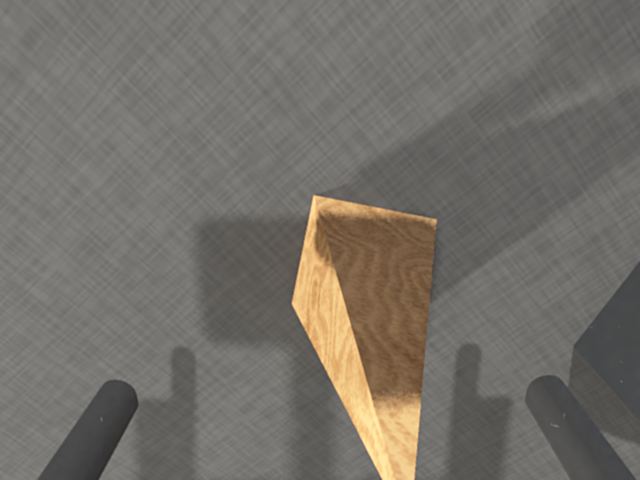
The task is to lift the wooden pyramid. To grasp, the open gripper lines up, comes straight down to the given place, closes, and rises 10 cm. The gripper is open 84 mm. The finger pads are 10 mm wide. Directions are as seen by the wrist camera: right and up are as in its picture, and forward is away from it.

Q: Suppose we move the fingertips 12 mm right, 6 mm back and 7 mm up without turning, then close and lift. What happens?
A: It's held firmly, and lifts cleanly.

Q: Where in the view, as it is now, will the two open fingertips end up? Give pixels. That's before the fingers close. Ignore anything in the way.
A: [184, 373] and [598, 368]

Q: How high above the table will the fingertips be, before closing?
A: 49 mm
